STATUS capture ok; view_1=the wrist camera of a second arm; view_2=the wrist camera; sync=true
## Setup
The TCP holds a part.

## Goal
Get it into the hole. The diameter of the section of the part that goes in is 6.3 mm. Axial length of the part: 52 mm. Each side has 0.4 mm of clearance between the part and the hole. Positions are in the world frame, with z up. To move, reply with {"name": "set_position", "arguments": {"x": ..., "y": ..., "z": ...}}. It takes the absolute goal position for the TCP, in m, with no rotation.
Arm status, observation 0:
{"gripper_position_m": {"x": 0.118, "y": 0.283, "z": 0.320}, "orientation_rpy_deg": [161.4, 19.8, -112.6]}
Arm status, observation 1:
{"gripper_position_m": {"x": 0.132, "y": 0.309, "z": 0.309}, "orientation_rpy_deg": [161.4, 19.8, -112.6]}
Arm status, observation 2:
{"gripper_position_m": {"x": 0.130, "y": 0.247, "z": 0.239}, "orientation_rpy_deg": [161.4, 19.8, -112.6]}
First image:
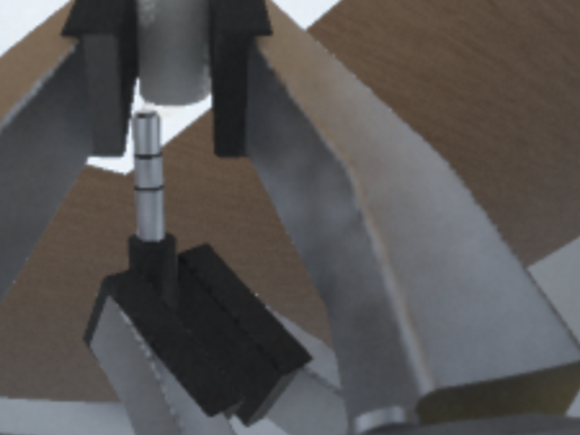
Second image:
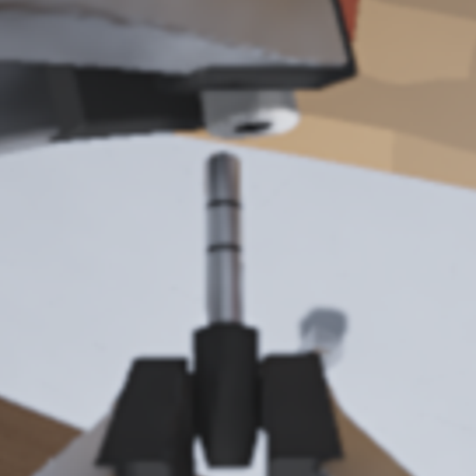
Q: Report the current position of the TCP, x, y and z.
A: {"x": 0.130, "y": 0.247, "z": 0.239}
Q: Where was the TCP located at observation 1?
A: {"x": 0.132, "y": 0.309, "z": 0.309}
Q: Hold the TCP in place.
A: {"name": "set_position", "arguments": {"x": 0.130, "y": 0.247, "z": 0.239}}
